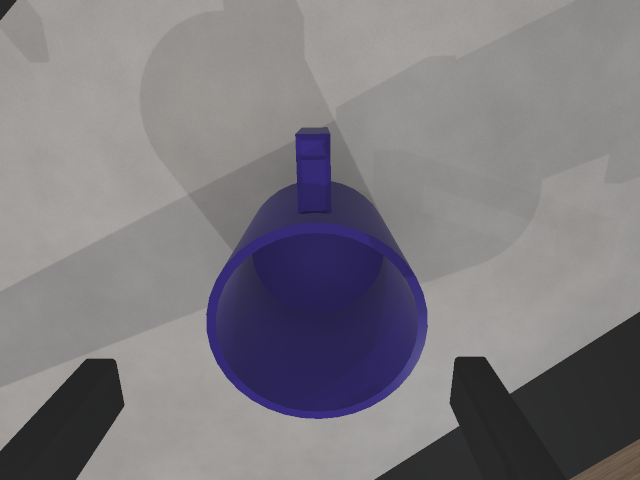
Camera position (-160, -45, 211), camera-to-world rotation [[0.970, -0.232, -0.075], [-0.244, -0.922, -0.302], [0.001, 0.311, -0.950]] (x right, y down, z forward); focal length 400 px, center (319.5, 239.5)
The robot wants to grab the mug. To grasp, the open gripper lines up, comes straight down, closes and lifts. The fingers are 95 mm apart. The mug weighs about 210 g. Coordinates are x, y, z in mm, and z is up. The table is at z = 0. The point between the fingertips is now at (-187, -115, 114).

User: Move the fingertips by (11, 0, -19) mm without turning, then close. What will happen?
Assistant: The fingers miss it, and close on air.

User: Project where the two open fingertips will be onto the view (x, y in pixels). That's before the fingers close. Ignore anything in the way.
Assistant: (179, 337) and (466, 336)

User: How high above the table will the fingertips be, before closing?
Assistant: 95 mm
